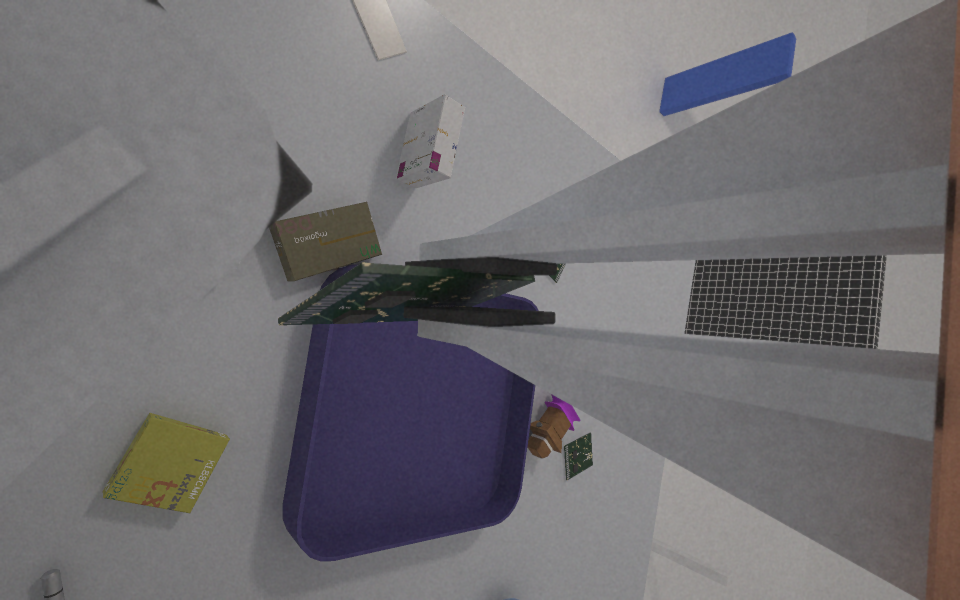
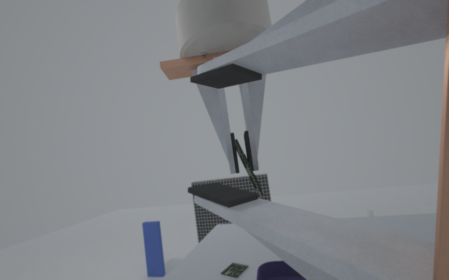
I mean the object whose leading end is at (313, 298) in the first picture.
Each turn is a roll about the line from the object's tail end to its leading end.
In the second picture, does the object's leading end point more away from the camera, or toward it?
toward
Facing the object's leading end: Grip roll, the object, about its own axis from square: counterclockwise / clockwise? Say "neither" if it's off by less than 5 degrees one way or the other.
counterclockwise
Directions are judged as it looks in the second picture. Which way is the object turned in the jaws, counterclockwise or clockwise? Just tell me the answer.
counterclockwise
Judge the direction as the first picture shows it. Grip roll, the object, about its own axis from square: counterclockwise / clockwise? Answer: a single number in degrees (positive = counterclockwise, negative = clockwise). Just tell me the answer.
17.5
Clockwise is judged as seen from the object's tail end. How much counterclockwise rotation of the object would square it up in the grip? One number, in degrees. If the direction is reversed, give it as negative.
17.5
